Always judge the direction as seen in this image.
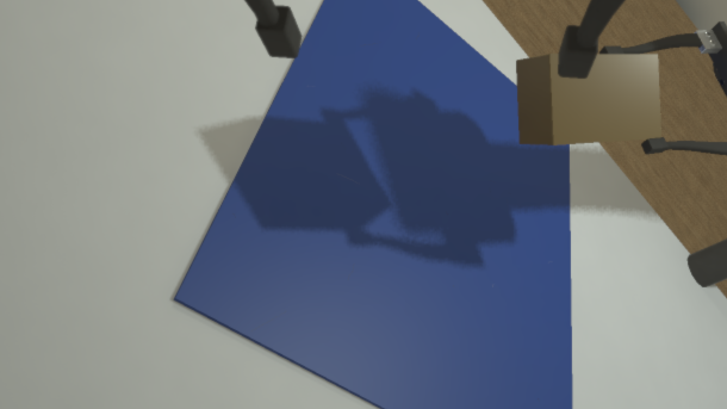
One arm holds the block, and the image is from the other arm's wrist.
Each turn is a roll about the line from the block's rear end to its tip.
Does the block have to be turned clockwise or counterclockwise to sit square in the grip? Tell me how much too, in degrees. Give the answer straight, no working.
30° counterclockwise

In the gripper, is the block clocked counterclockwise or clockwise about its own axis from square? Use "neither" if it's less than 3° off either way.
clockwise
